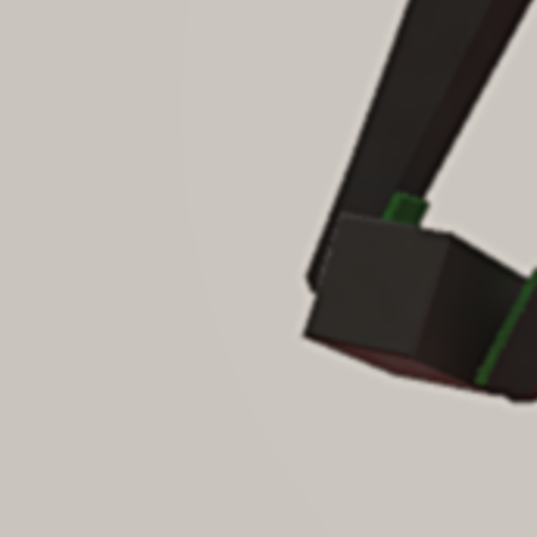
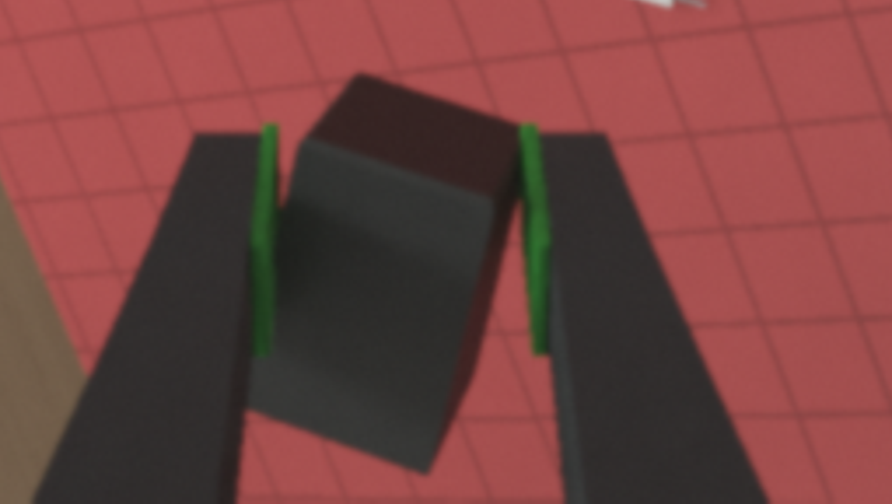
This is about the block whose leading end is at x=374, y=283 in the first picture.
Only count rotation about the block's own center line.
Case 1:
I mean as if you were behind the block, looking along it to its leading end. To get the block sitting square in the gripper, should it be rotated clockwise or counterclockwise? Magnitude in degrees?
Counterclockwise, 15 degrees

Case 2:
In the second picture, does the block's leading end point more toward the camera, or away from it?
Away

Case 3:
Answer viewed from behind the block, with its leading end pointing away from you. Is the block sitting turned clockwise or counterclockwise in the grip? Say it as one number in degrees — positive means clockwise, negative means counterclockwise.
15
